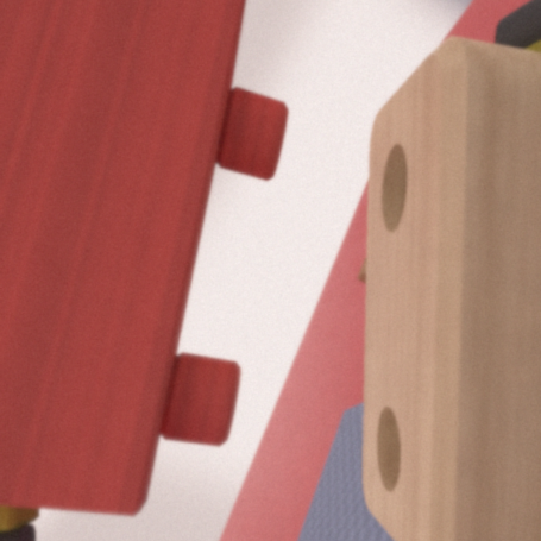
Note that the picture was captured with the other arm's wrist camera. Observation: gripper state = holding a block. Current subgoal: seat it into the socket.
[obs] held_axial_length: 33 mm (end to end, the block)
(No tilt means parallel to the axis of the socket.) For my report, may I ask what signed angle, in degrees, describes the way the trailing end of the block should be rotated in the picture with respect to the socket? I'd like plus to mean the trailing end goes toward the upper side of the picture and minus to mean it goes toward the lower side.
-10°
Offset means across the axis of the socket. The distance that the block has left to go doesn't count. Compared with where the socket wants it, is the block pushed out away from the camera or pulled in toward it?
Pushed out
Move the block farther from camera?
No
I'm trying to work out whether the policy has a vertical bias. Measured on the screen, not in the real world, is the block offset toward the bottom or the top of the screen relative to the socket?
Top
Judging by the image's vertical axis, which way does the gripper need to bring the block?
Down
